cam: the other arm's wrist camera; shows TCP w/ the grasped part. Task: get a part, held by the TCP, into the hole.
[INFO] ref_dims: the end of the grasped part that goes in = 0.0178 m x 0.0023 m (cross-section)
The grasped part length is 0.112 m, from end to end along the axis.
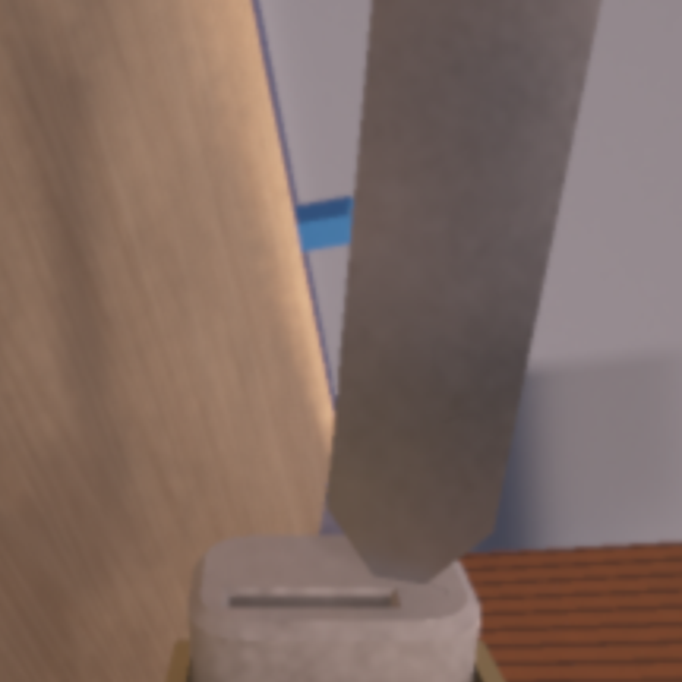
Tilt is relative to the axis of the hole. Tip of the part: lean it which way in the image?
Right

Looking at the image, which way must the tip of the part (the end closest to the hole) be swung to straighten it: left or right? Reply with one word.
right

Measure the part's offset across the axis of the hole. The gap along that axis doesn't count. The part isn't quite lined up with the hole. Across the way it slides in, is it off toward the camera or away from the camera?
away

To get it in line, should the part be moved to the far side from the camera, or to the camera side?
To the camera side, 1.6 mm.

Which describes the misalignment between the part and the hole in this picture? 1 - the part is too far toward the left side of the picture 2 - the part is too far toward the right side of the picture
2

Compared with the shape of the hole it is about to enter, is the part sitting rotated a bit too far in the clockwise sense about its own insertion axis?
Yes
